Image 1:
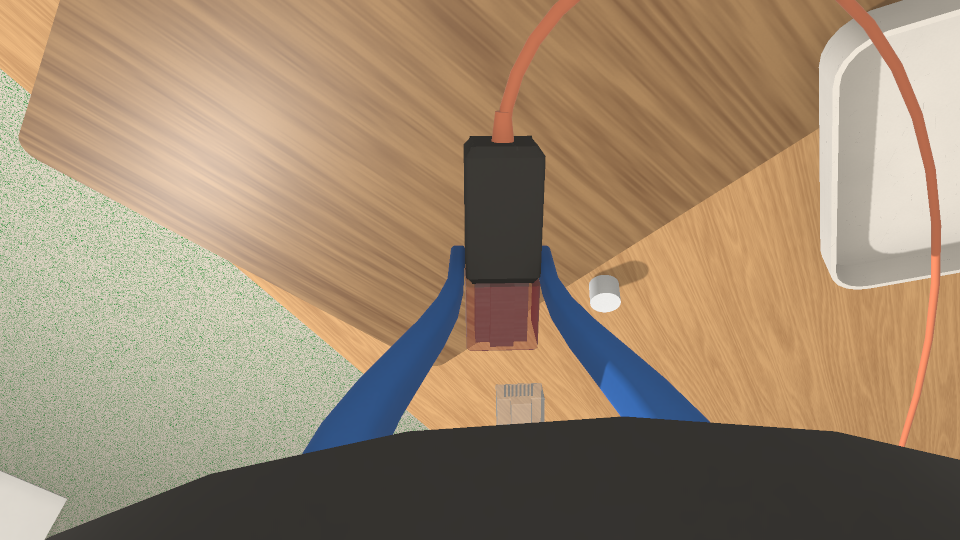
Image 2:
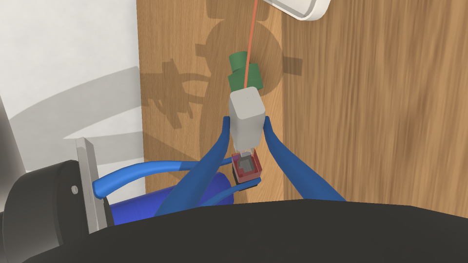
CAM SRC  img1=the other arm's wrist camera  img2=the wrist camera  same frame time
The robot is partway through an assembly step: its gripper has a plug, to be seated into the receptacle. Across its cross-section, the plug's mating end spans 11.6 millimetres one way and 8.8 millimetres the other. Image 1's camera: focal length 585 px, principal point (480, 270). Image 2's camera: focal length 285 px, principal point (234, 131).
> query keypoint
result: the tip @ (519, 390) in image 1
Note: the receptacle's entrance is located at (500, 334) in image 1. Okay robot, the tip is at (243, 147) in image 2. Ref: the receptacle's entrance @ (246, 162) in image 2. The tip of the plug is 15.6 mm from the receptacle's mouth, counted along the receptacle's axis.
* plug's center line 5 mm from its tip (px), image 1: (519, 407)
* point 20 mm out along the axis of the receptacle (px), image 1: (499, 404)
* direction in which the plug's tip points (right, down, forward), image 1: [-0.03, -0.91, -0.40]
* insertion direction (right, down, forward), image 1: [0.00, -0.92, -0.39]
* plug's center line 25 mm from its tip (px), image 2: (245, 128)
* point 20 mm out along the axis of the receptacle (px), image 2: (247, 152)
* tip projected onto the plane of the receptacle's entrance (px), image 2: (243, 155)
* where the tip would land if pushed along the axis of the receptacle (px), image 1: (521, 335)

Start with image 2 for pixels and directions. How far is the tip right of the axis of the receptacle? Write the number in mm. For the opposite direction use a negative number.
-3

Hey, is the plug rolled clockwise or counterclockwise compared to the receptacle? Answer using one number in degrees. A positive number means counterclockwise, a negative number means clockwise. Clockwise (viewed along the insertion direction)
1

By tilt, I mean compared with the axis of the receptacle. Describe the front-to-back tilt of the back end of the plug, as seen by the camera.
Leaning away from the camera

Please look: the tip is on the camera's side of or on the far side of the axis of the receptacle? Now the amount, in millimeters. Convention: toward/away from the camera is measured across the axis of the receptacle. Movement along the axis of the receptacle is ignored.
4 mm to the far side
